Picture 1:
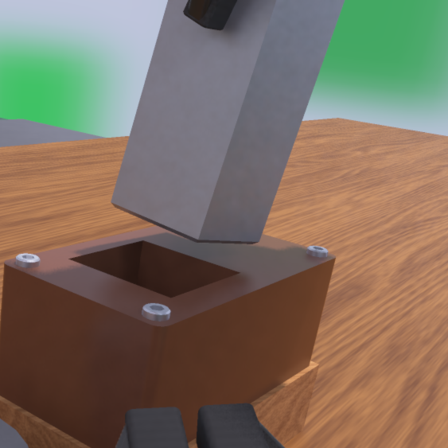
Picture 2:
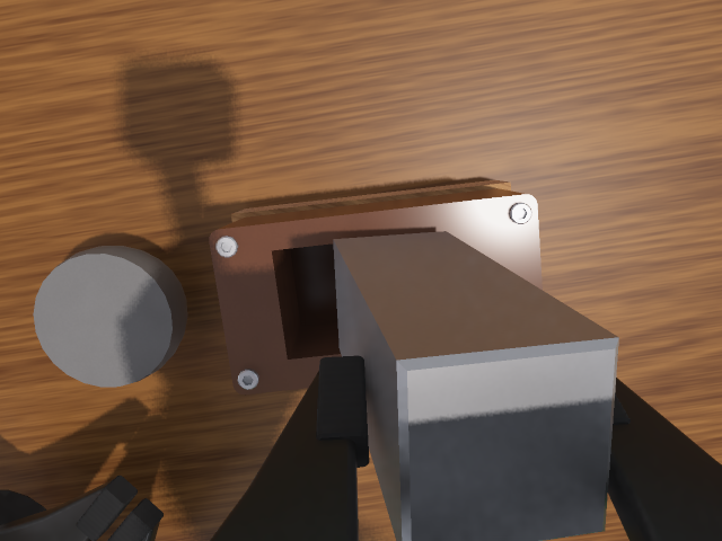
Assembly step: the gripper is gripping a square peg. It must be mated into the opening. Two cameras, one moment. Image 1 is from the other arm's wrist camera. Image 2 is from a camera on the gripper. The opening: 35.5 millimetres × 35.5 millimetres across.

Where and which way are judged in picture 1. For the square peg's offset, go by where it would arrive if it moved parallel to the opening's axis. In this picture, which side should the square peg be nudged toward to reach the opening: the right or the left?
It should be nudged toward the left.

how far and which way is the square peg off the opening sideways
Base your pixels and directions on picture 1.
6.5 mm right

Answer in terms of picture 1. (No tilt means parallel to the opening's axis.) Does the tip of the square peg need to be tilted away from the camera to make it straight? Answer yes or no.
yes

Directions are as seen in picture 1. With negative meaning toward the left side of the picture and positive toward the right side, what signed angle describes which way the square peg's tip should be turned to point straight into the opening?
+8°

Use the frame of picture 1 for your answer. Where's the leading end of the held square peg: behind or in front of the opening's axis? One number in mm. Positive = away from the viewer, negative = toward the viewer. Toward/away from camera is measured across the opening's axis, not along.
+16.7

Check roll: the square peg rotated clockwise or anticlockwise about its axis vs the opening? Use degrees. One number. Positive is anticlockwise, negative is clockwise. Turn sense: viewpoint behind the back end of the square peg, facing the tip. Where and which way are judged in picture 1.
-4
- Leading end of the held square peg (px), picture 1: (184, 226)
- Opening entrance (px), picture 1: (155, 265)
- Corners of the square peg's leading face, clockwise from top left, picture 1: (115, 207), (175, 212), (252, 244), (195, 242)
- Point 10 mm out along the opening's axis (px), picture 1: (160, 232)
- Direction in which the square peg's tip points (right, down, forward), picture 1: [-0.26, 0.92, 0.30]
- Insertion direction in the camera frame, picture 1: [-0.10, 0.92, 0.37]
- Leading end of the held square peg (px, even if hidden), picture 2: (391, 289)
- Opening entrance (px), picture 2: (335, 299)
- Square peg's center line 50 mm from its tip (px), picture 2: (437, 352)
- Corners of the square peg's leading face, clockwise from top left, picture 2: (337, 242), (441, 234), (441, 332), (342, 342)
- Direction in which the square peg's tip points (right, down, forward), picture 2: [-0.16, -0.24, 0.96]
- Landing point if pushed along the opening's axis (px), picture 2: (390, 283)
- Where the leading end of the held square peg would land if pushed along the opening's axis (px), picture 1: (180, 252)

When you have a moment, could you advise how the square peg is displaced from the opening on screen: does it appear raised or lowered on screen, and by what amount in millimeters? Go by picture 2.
Raised, 5.4 mm

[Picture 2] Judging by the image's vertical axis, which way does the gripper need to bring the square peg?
Down
